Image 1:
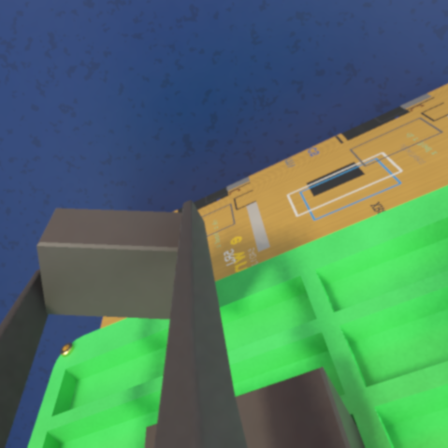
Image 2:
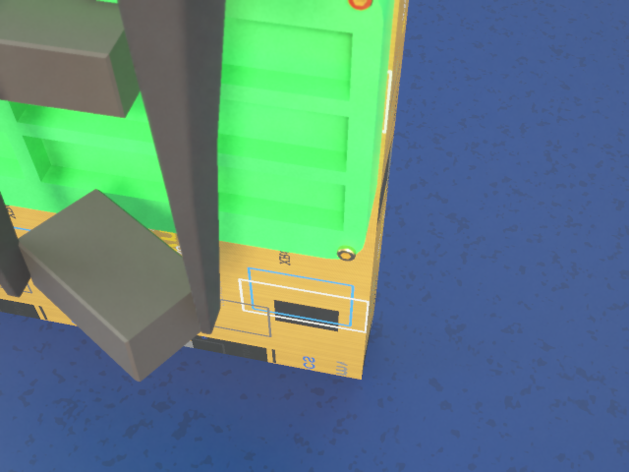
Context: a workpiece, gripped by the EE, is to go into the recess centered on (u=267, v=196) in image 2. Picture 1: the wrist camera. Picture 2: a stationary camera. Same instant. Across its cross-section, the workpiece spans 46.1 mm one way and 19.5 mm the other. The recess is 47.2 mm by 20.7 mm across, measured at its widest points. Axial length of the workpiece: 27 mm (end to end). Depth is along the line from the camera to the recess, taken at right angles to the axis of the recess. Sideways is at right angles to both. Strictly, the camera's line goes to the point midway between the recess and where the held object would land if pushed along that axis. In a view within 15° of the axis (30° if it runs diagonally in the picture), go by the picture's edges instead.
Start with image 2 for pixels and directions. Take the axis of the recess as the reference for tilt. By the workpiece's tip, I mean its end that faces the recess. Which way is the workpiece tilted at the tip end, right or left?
Right
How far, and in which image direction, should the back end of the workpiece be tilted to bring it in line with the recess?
29° to the right
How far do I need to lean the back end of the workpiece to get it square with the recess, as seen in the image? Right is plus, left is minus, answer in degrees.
29°
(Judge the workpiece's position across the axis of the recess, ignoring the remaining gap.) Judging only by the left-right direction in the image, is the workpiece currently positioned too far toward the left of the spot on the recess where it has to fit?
Yes
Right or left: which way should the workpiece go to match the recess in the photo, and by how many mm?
Right, 24 mm
